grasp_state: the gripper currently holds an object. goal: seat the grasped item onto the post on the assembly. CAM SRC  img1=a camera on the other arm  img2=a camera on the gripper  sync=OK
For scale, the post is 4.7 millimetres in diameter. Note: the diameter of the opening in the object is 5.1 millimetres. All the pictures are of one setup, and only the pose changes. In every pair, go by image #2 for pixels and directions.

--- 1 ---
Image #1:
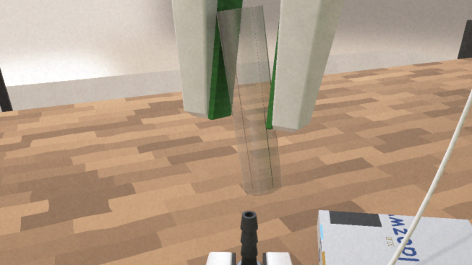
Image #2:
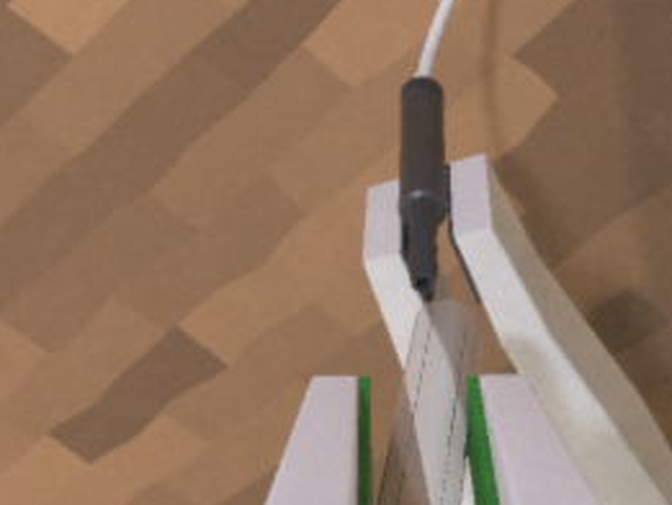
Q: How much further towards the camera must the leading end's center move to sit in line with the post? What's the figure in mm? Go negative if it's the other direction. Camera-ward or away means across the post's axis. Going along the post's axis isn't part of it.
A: 0.0
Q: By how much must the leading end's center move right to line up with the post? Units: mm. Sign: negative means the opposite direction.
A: -3.6
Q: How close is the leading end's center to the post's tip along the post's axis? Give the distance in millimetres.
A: 8.6 mm

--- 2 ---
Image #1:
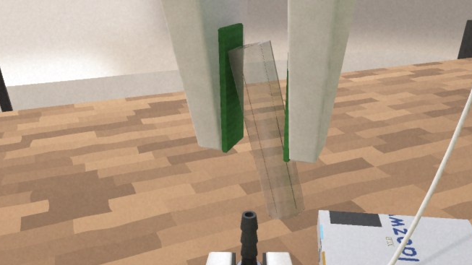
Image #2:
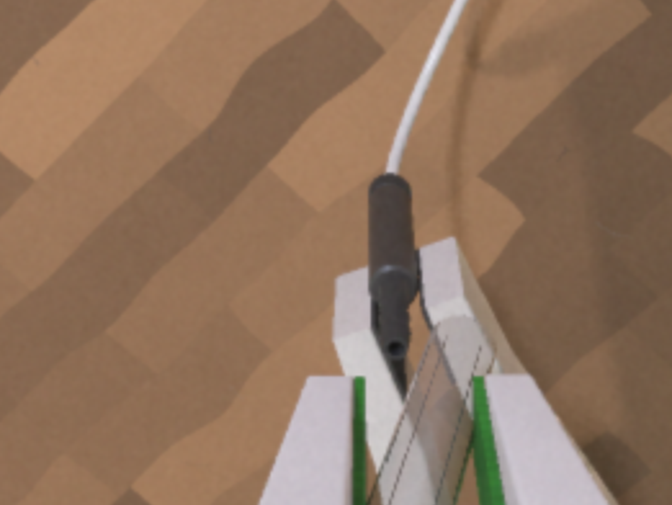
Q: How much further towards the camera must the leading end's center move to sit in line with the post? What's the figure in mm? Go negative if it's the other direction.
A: -1.0
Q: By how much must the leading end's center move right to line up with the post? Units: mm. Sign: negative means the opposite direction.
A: -9.5
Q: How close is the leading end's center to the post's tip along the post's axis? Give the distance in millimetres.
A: 2.2 mm

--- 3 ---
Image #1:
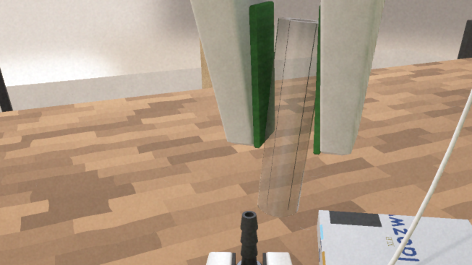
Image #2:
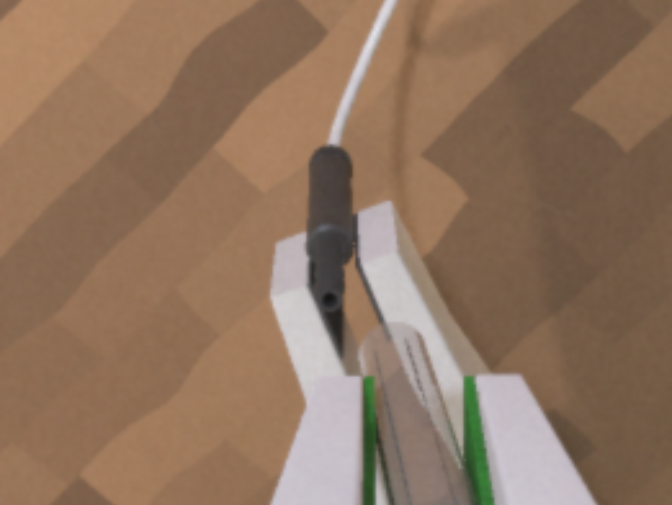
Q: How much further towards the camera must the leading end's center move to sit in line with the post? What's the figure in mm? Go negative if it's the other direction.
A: 4.9
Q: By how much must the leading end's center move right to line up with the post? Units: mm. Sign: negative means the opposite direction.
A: -8.7
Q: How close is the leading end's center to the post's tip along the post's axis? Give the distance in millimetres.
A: 6.8 mm

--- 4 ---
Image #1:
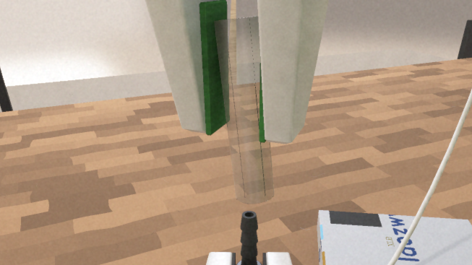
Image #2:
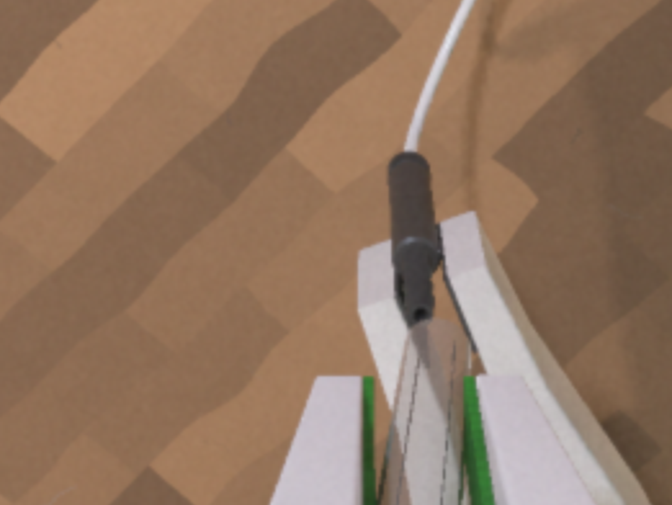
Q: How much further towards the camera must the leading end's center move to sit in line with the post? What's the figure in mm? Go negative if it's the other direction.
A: 1.6
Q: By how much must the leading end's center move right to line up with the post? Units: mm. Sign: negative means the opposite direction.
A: -1.9
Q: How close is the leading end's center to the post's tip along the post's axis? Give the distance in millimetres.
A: 6.7 mm
